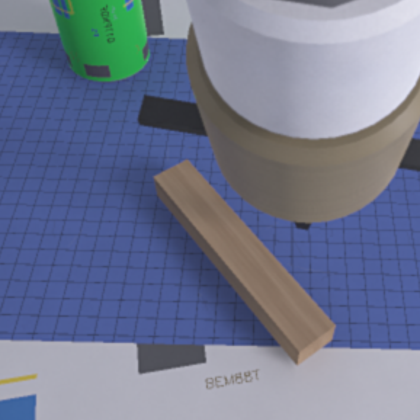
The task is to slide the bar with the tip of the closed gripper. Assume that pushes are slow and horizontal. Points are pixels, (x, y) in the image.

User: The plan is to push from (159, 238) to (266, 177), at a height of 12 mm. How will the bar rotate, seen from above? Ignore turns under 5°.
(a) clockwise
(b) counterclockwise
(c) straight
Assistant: a

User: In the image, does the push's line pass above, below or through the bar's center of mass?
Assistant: Above it

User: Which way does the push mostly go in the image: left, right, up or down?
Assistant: right
